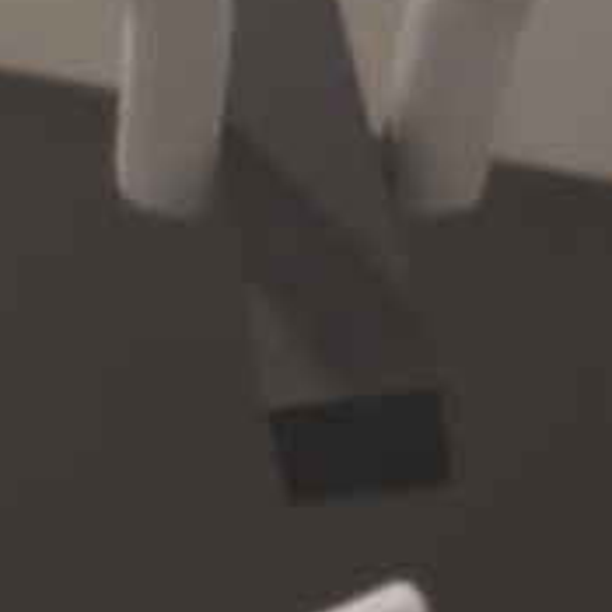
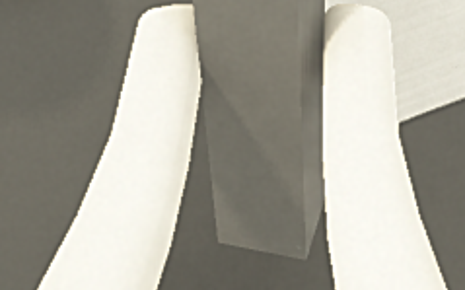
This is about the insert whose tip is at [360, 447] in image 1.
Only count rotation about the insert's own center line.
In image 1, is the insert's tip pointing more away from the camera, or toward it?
Toward

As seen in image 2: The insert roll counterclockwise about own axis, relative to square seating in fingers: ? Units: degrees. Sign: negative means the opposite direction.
-13

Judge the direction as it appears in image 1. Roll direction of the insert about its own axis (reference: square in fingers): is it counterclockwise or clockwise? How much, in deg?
Counterclockwise, 13 degrees
